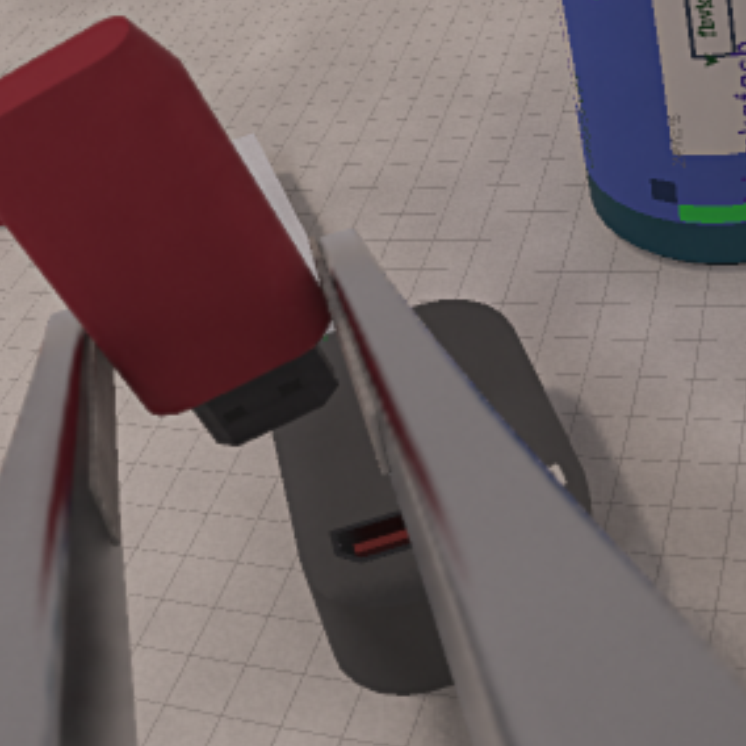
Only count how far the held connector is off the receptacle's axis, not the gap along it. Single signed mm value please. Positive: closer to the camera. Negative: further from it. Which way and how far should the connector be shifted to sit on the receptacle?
-4.6

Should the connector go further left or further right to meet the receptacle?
right

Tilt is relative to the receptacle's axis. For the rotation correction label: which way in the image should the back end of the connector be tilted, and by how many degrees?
Right, 12°
